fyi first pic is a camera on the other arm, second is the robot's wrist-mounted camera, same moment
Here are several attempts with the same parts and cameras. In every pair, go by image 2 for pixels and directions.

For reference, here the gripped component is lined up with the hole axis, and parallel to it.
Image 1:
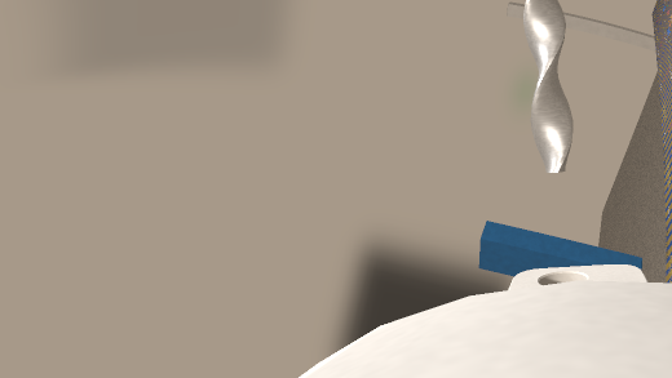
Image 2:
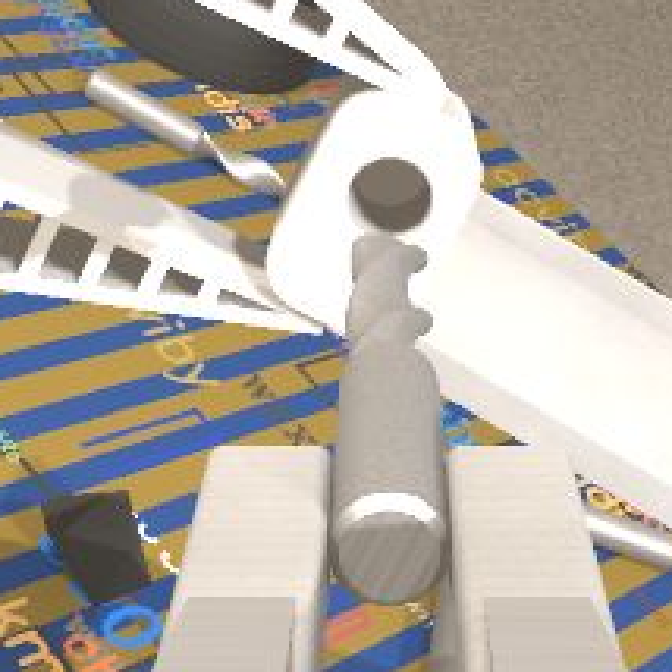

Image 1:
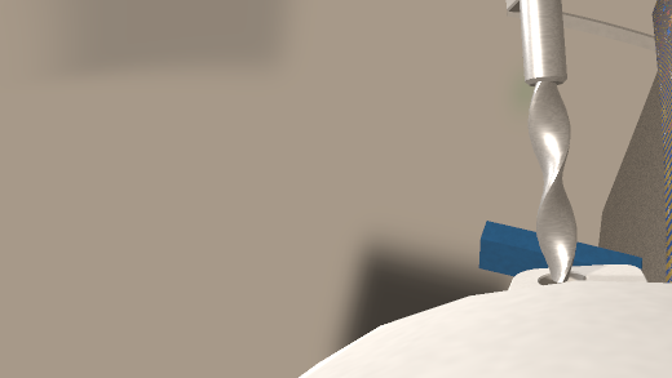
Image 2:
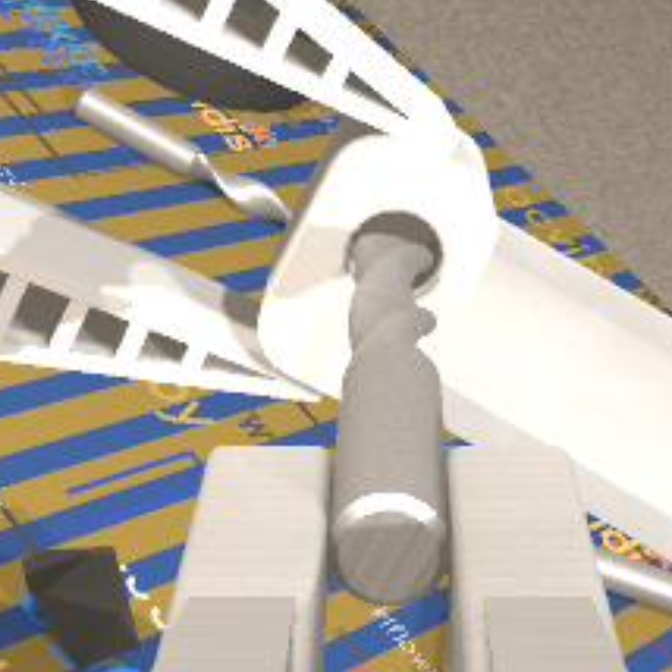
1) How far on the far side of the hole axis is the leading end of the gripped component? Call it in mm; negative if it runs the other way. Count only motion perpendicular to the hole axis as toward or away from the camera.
-0.9
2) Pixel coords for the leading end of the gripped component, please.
[393, 253]
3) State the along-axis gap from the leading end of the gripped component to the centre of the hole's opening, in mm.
0.7 mm

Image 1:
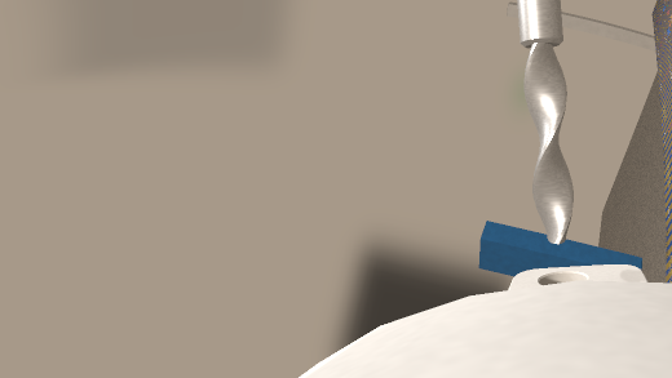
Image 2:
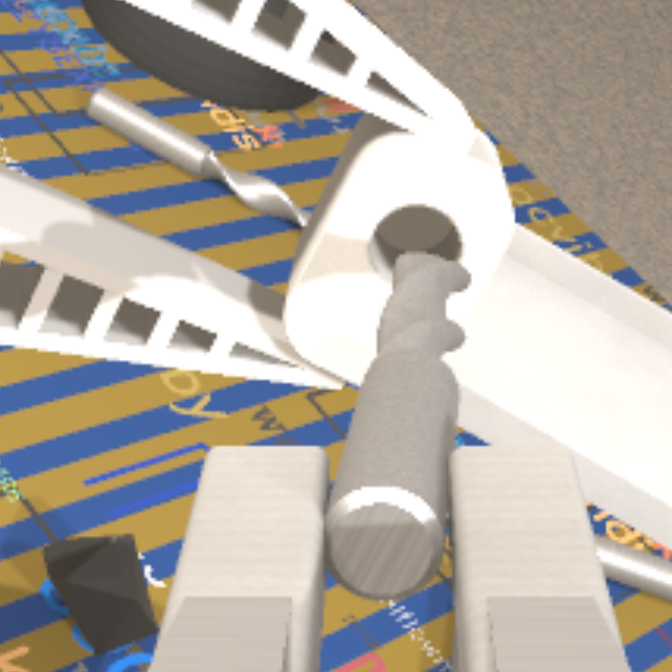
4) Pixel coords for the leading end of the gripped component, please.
[432, 272]
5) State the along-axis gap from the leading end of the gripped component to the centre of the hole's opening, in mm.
9.8 mm

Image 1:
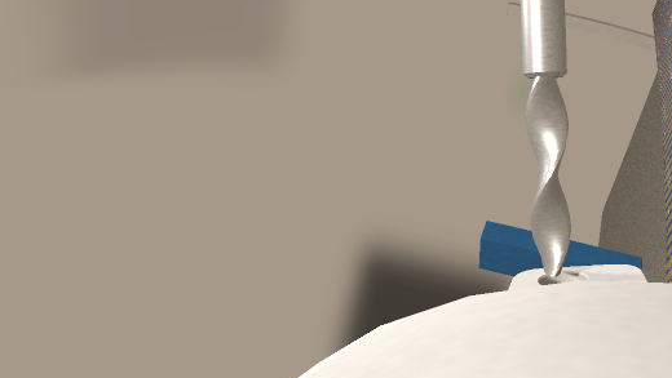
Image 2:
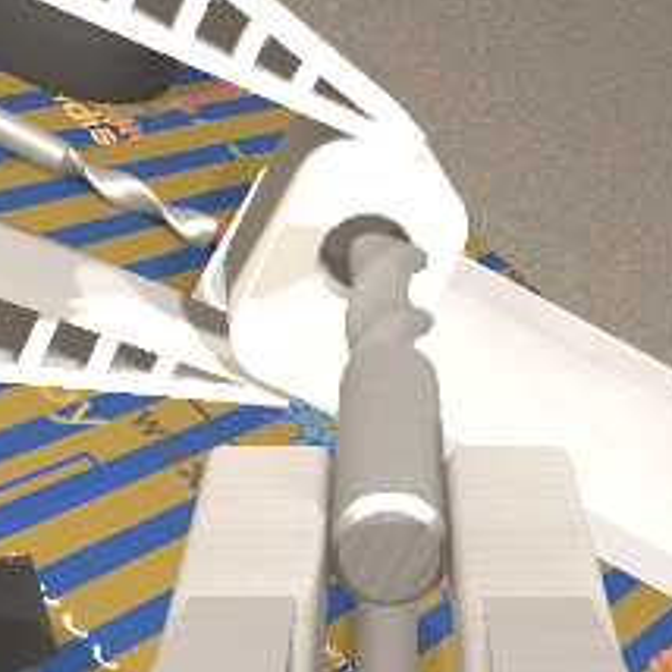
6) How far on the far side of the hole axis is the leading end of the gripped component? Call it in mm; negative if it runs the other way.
-0.6
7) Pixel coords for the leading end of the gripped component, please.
[389, 254]
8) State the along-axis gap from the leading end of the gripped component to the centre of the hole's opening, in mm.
2.1 mm

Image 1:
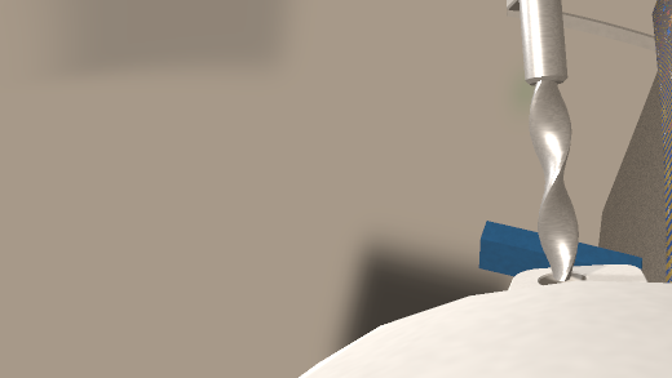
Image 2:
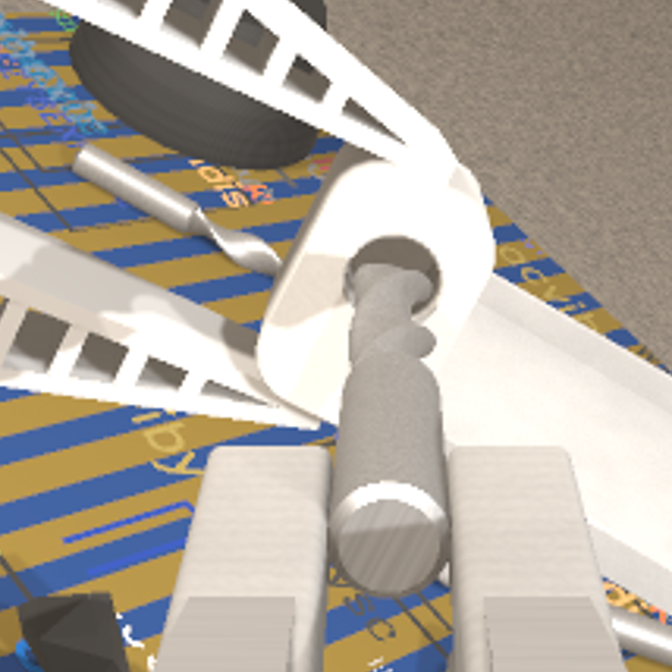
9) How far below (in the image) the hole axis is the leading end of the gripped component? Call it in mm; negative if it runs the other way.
-0.3
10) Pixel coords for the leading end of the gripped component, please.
[393, 283]
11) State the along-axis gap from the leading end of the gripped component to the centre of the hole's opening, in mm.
0.9 mm
